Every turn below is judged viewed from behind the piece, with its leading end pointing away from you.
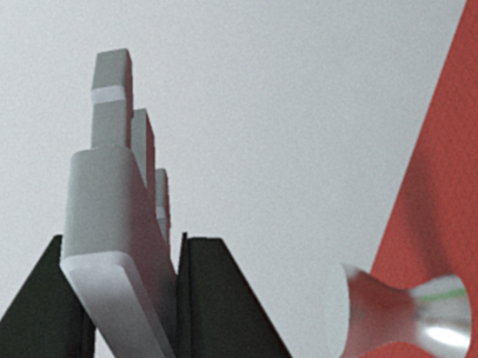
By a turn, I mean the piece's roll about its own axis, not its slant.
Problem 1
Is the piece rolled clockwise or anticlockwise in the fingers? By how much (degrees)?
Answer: anticlockwise, 14 deg
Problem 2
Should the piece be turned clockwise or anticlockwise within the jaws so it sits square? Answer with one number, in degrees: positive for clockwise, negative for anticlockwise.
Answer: 14
